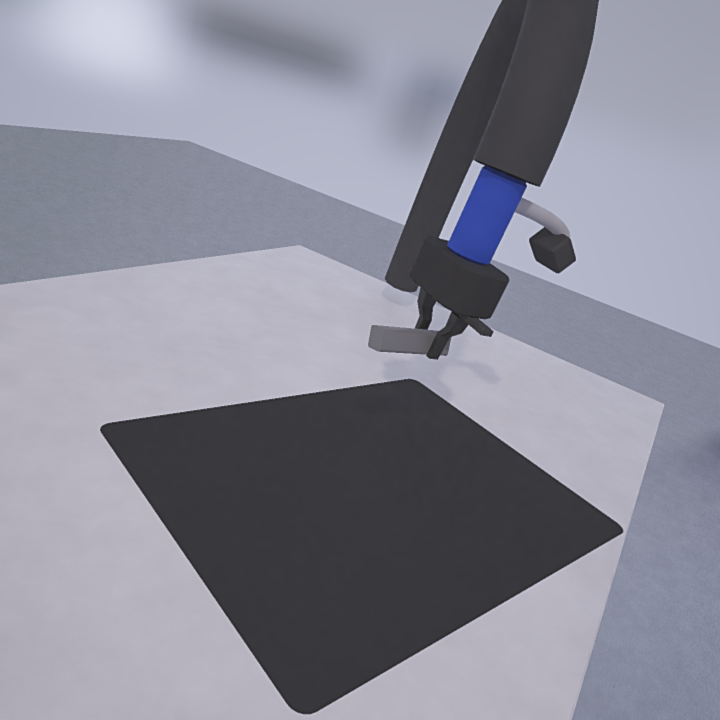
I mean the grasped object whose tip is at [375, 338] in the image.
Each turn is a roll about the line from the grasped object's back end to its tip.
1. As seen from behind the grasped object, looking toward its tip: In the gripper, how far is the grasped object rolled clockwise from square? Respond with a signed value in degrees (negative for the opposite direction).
+16

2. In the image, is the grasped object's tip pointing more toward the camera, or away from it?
Toward

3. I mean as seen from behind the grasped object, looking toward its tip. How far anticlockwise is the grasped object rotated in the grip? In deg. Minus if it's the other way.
-16

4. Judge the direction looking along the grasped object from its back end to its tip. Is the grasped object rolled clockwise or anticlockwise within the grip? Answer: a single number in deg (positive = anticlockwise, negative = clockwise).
-16

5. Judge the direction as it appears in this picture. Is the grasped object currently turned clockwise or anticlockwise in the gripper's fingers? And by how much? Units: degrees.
16° anticlockwise
